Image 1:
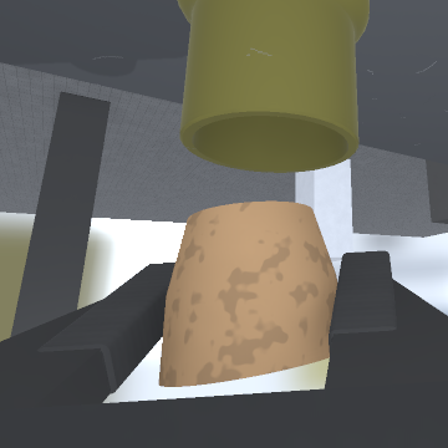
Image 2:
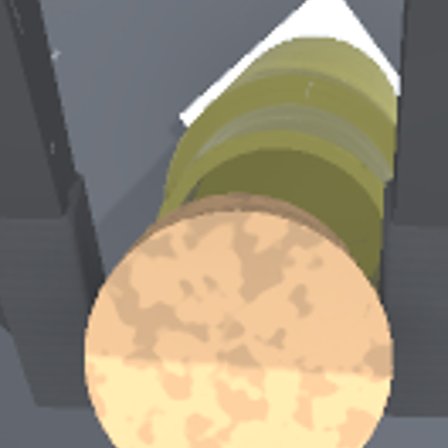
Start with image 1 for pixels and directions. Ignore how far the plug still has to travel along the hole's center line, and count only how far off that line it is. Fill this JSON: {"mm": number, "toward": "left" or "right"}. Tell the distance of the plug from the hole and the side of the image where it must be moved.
{"mm": 3, "toward": "right"}
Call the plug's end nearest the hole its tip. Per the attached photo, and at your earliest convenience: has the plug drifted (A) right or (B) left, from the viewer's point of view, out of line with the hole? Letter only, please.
B
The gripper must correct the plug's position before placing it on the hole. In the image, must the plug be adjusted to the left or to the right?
To the right
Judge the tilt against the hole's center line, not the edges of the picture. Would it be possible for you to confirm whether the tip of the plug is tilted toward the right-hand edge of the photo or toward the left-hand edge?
It is tilted toward the left-hand edge.
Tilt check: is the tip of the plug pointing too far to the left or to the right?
left
